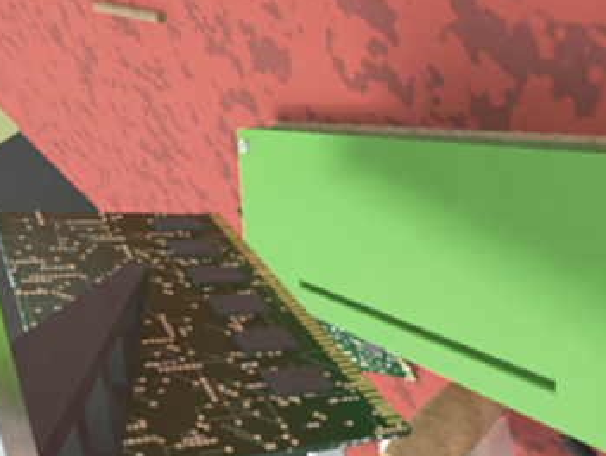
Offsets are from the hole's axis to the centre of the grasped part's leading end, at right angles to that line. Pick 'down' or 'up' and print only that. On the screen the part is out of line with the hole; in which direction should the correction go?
down
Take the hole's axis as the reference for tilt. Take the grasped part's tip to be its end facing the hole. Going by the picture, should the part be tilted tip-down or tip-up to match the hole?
tip-up
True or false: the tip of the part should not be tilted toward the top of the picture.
False
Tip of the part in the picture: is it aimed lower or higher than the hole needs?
lower
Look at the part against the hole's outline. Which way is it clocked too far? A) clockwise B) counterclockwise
A
